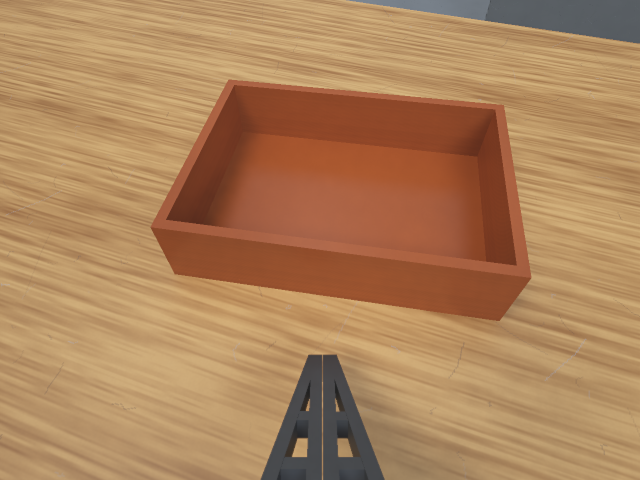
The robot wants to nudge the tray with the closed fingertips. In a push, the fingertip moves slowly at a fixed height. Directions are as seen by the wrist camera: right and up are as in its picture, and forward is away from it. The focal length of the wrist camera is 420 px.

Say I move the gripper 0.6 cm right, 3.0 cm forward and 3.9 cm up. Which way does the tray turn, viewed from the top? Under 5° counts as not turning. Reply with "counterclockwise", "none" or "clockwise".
none

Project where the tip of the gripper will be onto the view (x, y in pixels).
(338, 233)

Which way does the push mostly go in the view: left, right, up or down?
up
